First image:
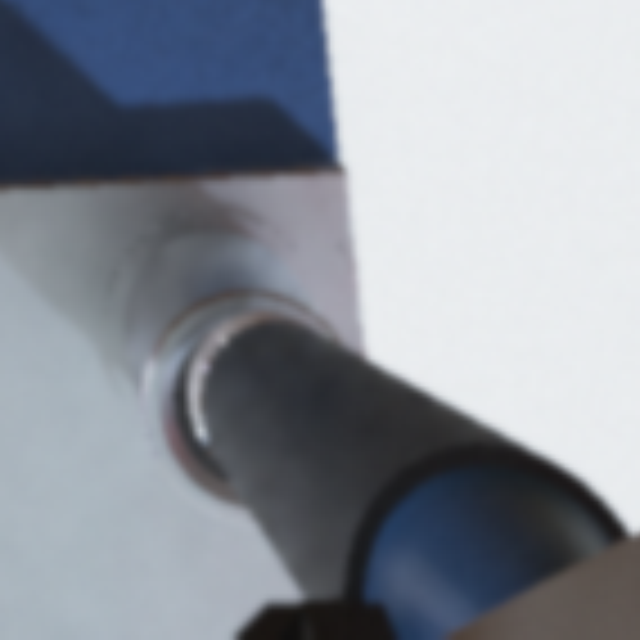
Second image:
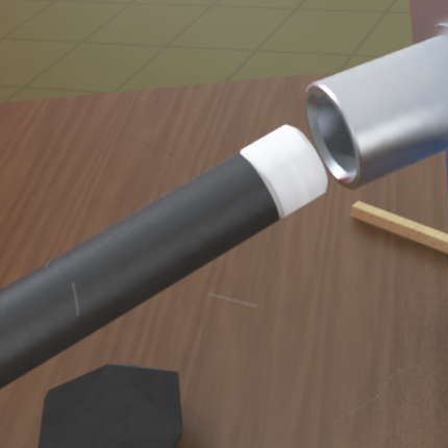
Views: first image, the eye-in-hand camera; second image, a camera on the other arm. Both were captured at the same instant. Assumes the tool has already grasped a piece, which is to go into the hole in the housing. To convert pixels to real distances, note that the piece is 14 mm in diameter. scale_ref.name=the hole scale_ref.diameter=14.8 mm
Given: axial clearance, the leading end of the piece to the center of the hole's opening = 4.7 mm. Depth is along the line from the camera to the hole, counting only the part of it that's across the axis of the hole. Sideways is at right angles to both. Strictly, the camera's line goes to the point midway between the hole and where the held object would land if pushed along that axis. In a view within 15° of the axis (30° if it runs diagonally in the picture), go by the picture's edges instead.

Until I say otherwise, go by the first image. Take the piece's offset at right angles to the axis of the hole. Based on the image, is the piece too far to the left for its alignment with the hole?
No
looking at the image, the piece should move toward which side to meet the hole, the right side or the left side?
the left side
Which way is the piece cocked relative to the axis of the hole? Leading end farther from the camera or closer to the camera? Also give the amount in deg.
Farther, 9°
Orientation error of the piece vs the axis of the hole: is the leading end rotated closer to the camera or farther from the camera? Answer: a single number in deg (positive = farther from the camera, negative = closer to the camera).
9
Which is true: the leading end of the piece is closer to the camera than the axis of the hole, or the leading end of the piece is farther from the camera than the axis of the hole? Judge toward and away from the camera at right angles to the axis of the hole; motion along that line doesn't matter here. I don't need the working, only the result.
Closer
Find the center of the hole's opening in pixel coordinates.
x=253, y=407
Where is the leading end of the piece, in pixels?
x=267, y=394
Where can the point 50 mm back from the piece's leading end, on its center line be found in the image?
x=367, y=489
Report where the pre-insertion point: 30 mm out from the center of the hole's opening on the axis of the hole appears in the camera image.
x=310, y=527
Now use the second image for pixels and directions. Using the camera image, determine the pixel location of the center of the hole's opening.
x=331, y=138
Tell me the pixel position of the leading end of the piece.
x=308, y=157
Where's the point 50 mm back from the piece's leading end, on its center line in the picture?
x=61, y=303
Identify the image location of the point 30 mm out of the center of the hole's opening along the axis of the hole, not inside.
x=179, y=199
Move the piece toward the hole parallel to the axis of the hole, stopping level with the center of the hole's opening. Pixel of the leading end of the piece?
x=331, y=147
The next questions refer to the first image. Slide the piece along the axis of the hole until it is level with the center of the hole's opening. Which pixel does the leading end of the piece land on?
x=259, y=380
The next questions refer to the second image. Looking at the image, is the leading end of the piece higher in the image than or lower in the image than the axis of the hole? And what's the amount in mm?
Lower, 1.6 mm
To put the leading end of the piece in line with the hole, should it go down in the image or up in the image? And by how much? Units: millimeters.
Up, 1.6 mm
